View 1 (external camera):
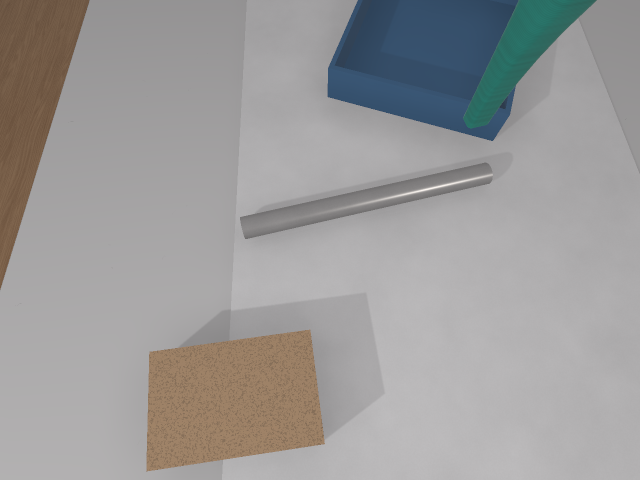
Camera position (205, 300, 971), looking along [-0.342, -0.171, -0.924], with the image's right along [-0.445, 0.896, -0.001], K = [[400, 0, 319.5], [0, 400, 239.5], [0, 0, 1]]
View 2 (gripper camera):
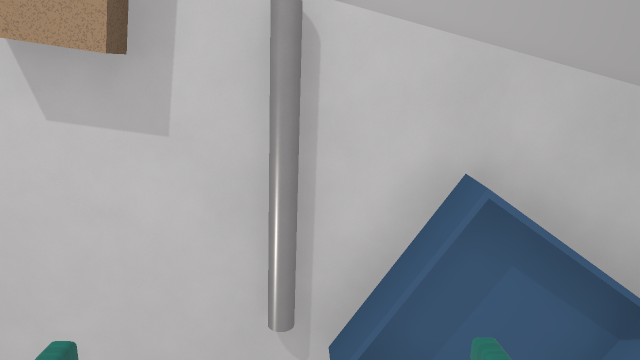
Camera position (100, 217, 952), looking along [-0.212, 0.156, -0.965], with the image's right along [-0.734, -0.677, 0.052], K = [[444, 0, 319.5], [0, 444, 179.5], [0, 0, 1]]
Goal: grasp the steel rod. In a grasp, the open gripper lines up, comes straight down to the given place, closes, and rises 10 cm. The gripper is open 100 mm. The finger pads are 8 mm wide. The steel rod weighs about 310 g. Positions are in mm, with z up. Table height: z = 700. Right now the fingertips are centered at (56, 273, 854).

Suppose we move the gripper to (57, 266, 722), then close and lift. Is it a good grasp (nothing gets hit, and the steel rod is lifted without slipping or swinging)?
No
